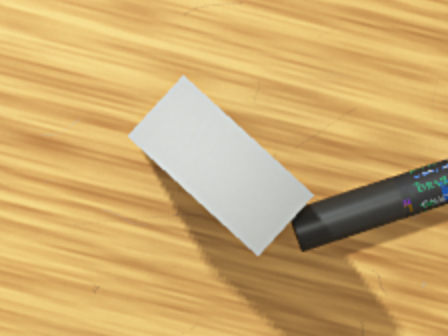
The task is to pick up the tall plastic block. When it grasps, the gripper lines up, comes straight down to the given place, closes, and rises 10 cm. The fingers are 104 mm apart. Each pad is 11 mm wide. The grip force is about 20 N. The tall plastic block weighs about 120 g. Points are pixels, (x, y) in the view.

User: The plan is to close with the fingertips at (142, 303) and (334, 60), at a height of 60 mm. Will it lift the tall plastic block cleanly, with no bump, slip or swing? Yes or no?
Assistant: Yes
